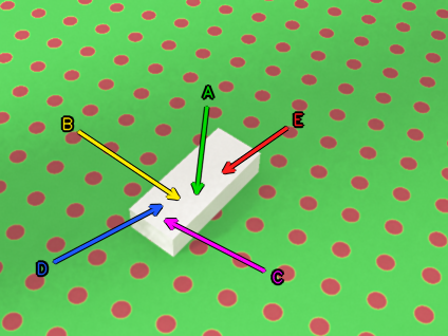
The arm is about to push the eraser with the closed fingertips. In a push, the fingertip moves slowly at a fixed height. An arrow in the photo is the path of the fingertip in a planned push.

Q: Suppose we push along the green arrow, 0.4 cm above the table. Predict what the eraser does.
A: It slides, and turns clockwise by about 30° (seen from above).
